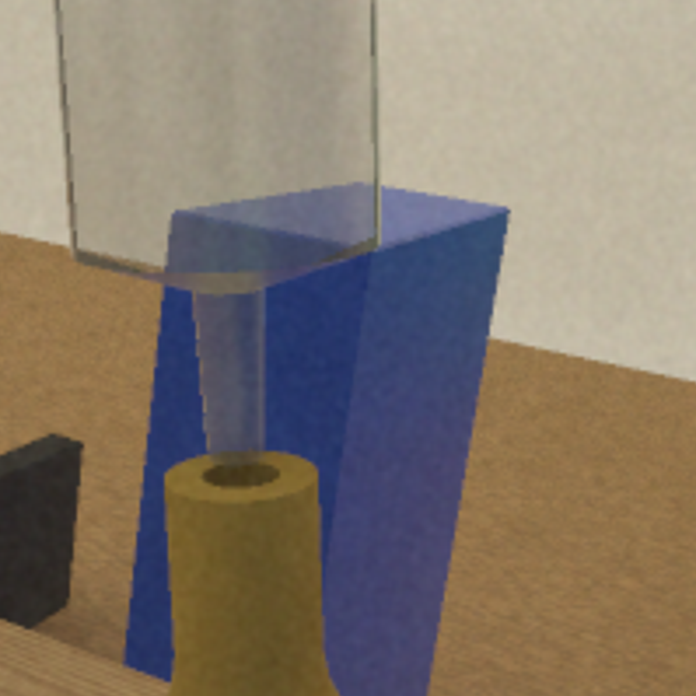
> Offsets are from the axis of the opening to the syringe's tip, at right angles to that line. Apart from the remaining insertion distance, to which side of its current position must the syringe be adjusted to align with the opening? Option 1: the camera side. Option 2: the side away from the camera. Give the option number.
1
